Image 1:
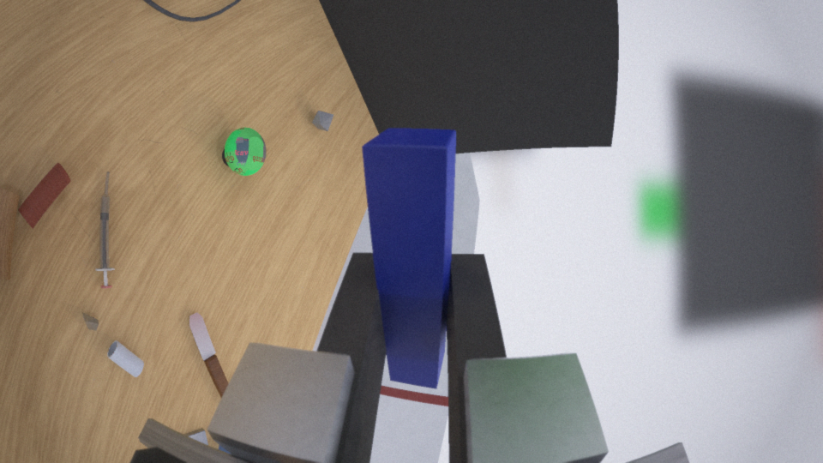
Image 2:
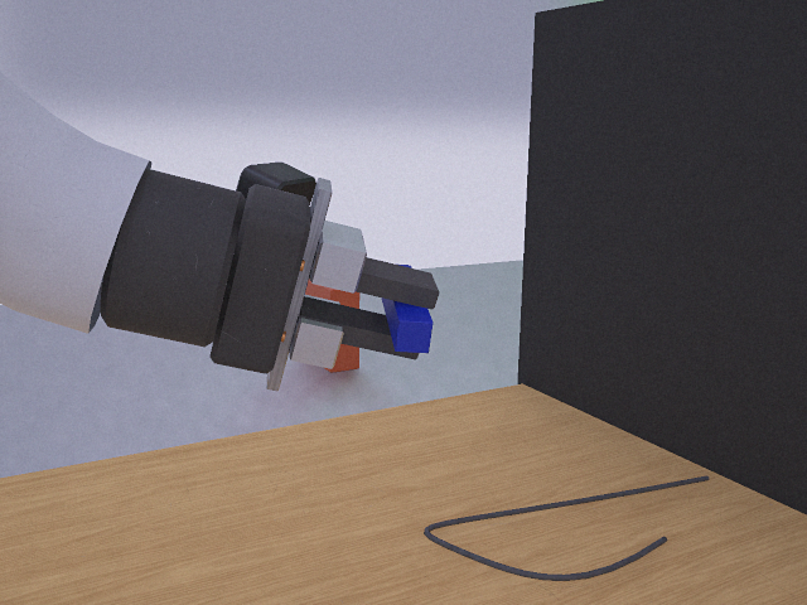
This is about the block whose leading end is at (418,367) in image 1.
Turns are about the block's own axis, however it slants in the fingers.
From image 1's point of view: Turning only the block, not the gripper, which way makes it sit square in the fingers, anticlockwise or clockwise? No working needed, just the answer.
anticlockwise
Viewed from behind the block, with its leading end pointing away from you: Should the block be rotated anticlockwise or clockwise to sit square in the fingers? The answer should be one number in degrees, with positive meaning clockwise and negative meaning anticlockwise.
-10
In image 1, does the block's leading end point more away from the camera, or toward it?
away
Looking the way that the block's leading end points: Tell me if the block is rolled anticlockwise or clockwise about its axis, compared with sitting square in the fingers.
clockwise
